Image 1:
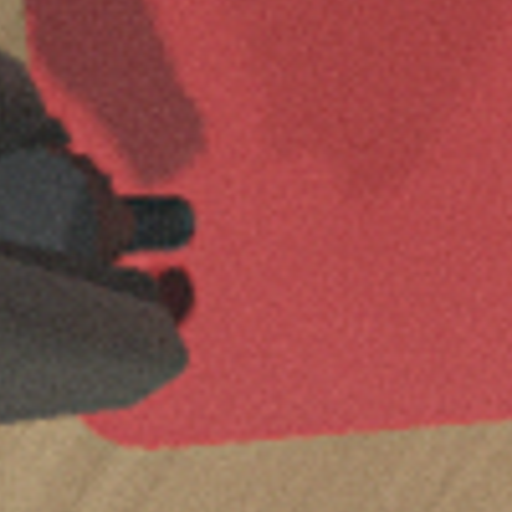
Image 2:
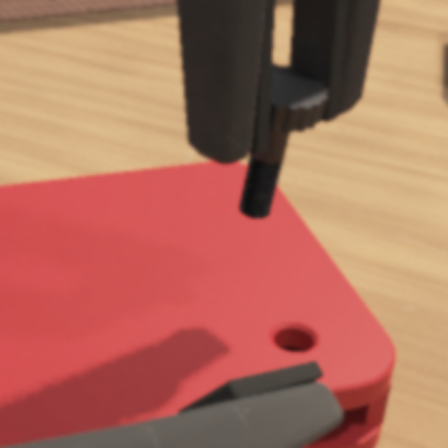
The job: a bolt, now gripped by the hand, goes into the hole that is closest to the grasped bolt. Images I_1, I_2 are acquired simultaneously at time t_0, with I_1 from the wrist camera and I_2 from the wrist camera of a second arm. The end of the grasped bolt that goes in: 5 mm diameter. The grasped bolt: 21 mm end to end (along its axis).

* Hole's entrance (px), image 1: [161, 295]
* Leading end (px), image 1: [172, 222]
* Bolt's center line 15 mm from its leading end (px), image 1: [74, 226]
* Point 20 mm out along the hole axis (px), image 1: [61, 286]
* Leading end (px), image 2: [254, 210]
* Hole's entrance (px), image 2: [293, 337]
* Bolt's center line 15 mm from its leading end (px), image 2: [274, 123]
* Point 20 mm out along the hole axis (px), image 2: [309, 223]
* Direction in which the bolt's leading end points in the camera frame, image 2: [-0.10, 0.78, 0.61]
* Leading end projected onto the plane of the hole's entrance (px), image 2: [245, 304]
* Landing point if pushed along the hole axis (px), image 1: [250, 235]
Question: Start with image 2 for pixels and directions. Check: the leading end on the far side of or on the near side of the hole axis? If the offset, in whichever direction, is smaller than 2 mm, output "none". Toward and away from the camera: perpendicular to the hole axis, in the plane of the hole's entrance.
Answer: Far side
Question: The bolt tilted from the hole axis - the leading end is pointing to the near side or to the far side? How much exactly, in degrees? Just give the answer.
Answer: Far side, 4 deg
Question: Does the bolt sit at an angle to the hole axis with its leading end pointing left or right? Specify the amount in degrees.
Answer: Left, 6 deg
